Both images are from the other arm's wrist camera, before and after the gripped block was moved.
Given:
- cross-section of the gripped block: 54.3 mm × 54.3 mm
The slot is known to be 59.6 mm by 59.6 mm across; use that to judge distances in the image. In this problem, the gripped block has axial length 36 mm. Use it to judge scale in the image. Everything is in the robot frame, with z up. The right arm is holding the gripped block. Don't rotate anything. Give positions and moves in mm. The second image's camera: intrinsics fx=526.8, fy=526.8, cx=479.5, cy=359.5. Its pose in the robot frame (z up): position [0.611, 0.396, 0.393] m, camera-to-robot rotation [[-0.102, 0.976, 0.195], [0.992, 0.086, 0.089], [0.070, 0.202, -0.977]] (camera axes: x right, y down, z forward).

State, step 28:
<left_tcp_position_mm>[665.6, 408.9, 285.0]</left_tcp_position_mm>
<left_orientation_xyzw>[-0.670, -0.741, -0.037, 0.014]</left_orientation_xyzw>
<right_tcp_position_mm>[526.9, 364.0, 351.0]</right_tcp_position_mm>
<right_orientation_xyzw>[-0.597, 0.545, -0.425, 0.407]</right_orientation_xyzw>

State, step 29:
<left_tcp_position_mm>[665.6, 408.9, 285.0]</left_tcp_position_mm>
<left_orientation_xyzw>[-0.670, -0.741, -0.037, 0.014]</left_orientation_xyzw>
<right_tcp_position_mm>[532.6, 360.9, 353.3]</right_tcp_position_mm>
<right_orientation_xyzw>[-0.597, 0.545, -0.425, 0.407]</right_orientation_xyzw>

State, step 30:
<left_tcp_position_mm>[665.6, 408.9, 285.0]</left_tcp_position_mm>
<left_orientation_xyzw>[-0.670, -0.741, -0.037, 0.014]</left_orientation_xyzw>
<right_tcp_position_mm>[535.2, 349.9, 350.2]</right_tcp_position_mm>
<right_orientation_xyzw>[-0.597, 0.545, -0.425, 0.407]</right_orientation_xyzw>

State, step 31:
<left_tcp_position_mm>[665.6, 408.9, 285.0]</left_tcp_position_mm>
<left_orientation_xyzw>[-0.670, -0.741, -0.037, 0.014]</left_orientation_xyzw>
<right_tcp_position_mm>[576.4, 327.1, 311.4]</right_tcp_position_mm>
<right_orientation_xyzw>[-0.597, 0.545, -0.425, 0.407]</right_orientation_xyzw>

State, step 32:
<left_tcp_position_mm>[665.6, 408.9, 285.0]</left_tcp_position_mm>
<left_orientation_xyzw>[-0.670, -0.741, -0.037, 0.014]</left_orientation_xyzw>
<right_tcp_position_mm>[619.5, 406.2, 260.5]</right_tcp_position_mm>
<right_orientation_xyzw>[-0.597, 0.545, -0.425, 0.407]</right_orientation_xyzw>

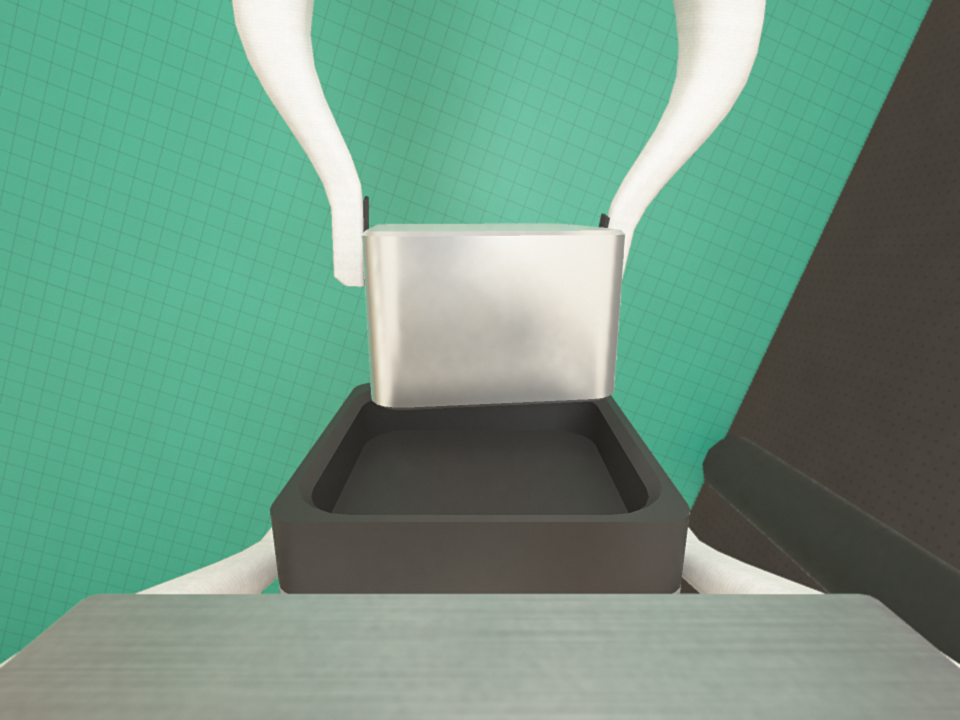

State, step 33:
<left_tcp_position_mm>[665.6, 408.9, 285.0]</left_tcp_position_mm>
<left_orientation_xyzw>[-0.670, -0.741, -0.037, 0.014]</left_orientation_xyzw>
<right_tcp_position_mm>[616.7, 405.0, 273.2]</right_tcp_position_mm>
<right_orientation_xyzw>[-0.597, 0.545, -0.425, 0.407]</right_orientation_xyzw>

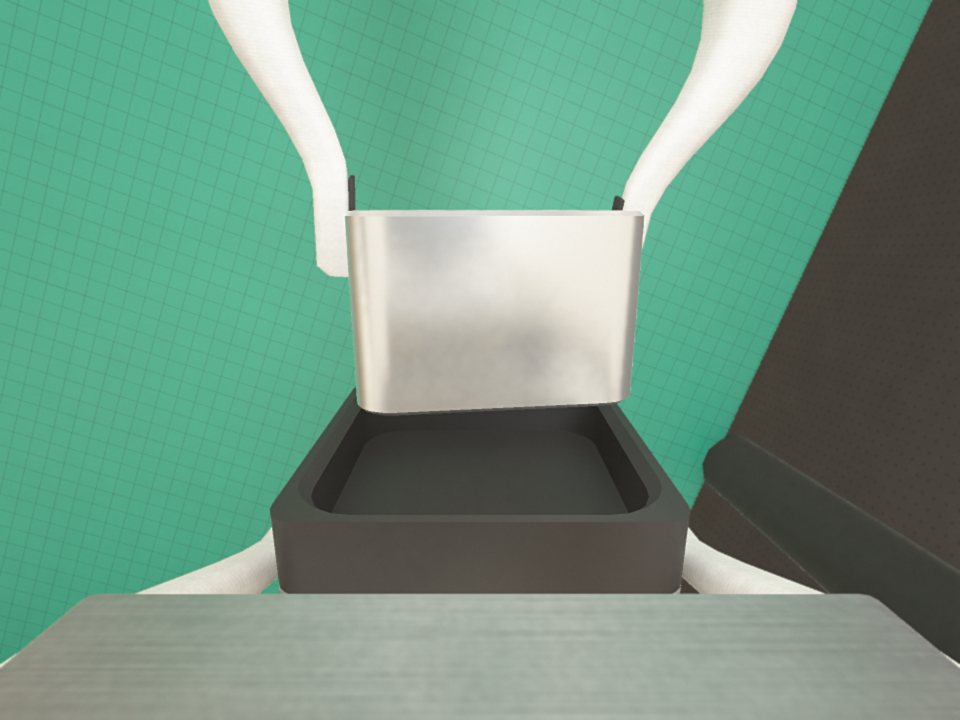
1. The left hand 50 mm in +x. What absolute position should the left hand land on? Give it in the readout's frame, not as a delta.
[715.6, 408.9, 285.0]

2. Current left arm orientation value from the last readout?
[-0.670, -0.741, -0.037, 0.014]

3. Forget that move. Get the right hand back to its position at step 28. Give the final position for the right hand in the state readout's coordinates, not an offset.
[526.9, 364.0, 351.0]
